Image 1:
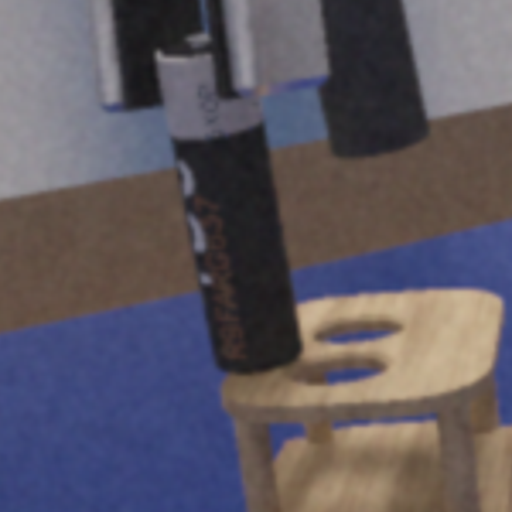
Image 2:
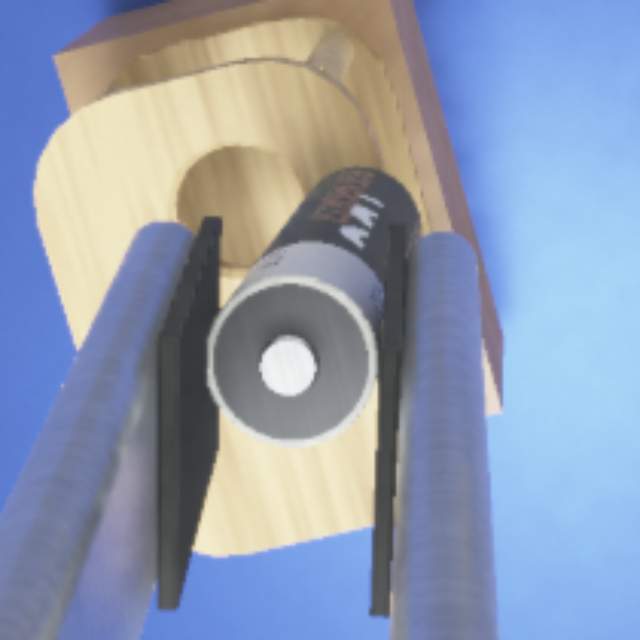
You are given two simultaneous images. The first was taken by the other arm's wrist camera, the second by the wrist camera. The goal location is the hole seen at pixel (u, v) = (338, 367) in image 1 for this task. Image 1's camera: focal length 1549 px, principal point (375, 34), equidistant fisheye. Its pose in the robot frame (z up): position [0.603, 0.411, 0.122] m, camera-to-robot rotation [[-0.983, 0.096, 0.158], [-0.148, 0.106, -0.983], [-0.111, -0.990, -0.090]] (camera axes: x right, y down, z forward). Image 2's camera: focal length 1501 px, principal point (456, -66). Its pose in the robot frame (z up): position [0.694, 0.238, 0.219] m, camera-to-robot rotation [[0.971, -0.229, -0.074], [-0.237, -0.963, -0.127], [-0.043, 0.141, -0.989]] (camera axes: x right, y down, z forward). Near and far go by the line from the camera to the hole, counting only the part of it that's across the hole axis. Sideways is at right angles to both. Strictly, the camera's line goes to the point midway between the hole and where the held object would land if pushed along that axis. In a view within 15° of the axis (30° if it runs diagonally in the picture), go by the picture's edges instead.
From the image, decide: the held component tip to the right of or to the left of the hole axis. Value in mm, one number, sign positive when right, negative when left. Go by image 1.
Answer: -12
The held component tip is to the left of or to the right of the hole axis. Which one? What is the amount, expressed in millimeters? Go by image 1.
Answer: left, 12 mm
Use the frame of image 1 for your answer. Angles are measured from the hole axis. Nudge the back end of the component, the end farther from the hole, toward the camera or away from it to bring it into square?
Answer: Away from it
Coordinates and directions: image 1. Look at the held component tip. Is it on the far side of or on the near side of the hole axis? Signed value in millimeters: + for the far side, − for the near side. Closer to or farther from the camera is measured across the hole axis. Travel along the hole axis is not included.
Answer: 8
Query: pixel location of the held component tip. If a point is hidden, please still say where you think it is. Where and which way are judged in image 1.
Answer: (259, 357)
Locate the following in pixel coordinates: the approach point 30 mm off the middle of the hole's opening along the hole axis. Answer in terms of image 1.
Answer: (315, 174)
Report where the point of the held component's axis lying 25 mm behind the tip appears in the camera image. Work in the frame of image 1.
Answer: (231, 206)
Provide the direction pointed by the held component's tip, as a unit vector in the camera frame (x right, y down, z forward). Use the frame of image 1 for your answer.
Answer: [0.15, 0.97, 0.20]
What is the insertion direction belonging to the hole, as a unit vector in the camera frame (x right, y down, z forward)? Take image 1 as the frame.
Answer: [0.11, 0.99, 0.09]
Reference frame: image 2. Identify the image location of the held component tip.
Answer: (359, 227)
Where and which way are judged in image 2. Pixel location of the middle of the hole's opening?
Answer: (238, 210)
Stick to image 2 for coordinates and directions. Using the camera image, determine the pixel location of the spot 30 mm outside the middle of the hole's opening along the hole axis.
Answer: (180, 311)
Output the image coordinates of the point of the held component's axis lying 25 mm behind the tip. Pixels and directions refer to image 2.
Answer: (331, 283)
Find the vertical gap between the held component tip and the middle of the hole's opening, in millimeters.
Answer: 1 mm
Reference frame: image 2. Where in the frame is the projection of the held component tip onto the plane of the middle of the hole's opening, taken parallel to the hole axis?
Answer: (360, 225)
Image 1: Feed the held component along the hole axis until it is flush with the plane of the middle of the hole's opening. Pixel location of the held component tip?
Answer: (260, 362)
